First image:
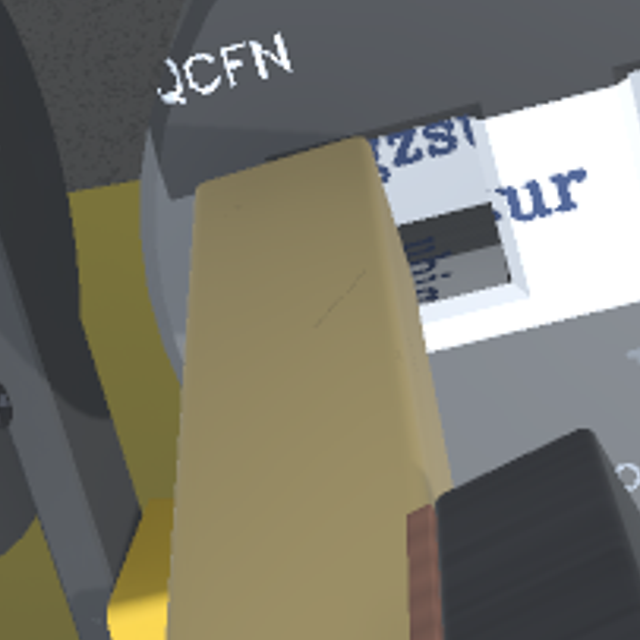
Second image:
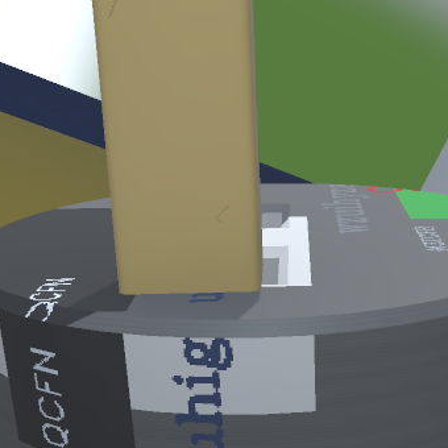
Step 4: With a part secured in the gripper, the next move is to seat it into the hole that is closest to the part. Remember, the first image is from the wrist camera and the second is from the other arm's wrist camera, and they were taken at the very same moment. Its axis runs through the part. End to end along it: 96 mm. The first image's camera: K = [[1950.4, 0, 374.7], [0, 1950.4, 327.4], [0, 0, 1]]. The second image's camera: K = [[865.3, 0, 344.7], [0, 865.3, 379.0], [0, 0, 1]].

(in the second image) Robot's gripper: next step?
Swing the part's tail end 3° to the near side, pivoting on its leading end. Shift the part 2.2 mm right and 7.6 mm to the far side. Then push it straight in.
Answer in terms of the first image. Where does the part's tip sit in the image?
(306, 240)
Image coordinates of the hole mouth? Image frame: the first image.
(400, 229)
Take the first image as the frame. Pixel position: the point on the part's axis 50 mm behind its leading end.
(329, 559)
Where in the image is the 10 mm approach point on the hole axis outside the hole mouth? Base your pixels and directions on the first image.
(401, 278)
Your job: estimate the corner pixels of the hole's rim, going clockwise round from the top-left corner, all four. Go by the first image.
(283, 167), (468, 119), (513, 288), (335, 332)
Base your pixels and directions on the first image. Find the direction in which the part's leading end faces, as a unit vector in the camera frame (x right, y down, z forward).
[-0.06, -0.42, 0.90]
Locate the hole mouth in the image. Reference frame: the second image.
(213, 265)
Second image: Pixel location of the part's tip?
(196, 277)
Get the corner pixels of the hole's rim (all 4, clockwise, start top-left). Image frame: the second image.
(158, 250), (279, 248), (276, 281), (138, 284)
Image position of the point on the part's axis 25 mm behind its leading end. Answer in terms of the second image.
(180, 41)
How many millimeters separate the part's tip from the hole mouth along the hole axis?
0.6 mm
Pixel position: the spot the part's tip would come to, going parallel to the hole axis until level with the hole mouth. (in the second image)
(196, 283)
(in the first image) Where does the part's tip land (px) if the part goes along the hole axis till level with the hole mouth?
(306, 237)
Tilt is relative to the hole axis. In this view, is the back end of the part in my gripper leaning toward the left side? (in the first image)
No
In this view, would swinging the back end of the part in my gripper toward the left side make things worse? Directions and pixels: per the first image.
No
